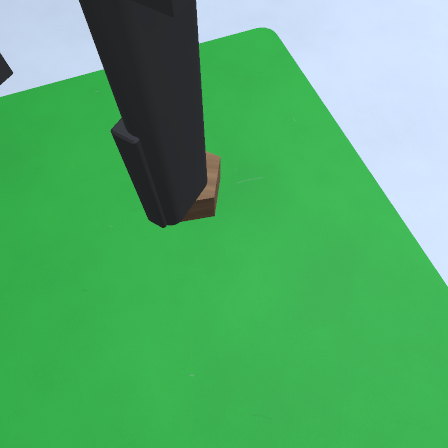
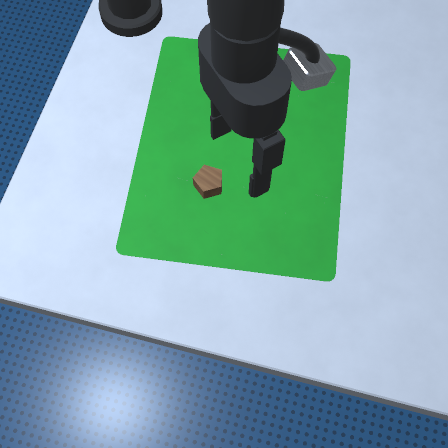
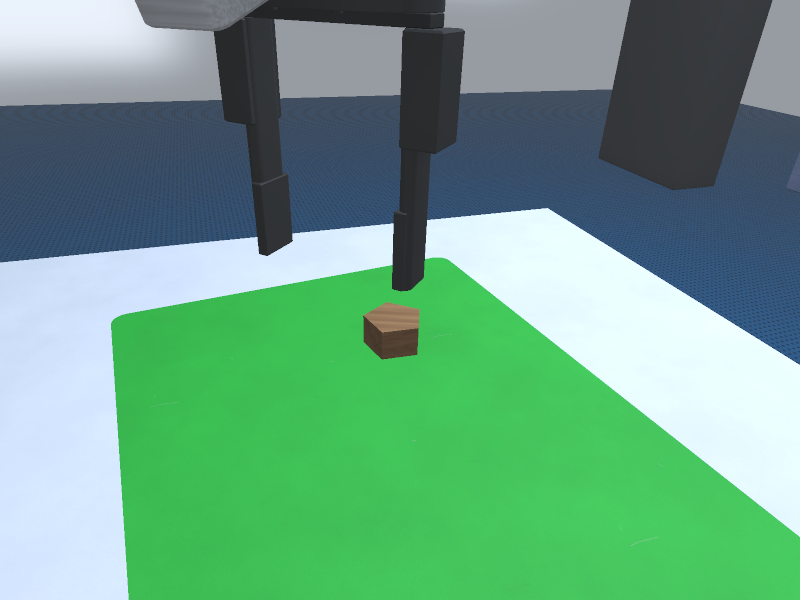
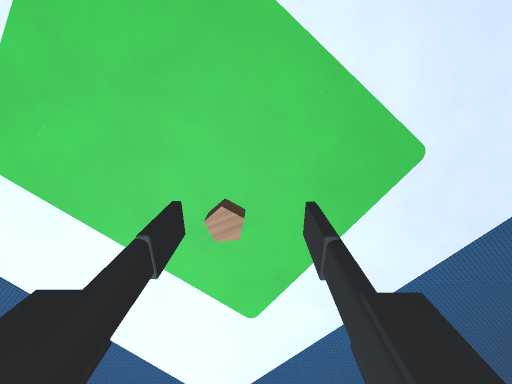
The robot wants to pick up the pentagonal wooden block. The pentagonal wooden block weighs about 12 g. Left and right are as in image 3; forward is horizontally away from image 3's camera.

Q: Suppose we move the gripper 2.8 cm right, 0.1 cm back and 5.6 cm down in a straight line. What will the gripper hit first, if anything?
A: Nothing
